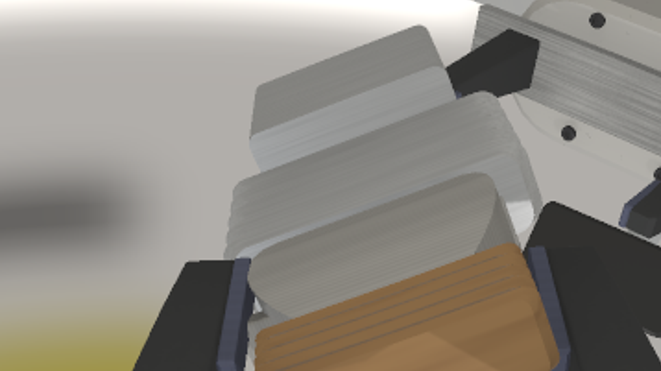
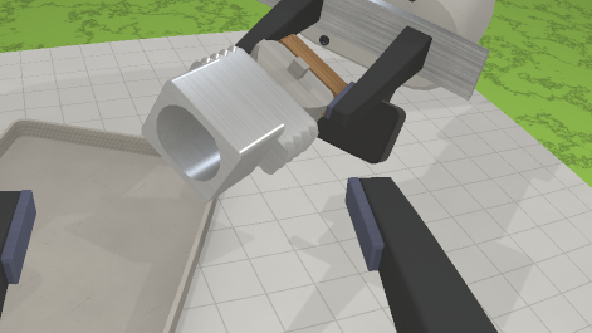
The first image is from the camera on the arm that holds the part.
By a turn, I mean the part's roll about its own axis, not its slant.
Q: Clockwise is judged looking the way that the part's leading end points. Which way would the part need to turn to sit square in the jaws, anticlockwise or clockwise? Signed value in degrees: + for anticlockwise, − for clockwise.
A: -18
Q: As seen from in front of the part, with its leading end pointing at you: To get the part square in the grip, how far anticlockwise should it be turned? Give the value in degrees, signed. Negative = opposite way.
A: 18
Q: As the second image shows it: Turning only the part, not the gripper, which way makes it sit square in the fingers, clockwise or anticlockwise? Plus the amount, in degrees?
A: 18 degrees anticlockwise
